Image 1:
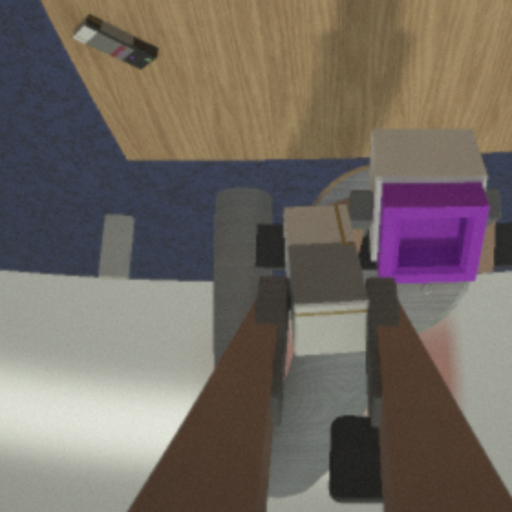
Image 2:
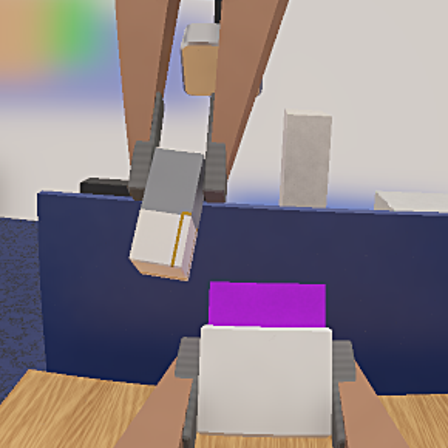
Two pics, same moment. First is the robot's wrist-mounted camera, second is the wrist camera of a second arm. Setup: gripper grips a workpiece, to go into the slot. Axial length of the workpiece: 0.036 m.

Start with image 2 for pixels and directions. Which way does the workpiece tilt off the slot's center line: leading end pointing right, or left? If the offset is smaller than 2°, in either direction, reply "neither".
Left
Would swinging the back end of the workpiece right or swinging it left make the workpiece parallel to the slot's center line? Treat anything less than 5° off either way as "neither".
Left
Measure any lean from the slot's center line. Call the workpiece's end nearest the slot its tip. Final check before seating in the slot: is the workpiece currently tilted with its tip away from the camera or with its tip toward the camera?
It is tilted with its tip 4° toward the camera.
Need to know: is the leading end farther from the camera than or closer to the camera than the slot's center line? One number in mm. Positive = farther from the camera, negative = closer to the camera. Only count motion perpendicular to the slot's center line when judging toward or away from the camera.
15.0
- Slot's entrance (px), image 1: (432, 246)
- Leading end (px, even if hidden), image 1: (314, 229)
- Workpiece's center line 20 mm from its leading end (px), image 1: (323, 281)
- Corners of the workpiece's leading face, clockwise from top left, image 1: (286, 207), (343, 205), (342, 250), (286, 253)
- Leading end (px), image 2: (159, 271)
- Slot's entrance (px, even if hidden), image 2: (267, 292)
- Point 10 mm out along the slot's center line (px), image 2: (268, 255)
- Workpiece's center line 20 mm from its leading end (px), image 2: (172, 208)
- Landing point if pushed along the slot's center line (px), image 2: (157, 294)
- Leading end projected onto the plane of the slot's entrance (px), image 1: (315, 212)
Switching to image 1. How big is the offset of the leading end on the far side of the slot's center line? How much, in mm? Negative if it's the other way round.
-15.2
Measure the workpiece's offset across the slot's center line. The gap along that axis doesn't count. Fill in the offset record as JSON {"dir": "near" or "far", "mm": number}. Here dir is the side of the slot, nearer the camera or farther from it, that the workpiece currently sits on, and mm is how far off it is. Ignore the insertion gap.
{"dir": "near", "mm": 15.2}
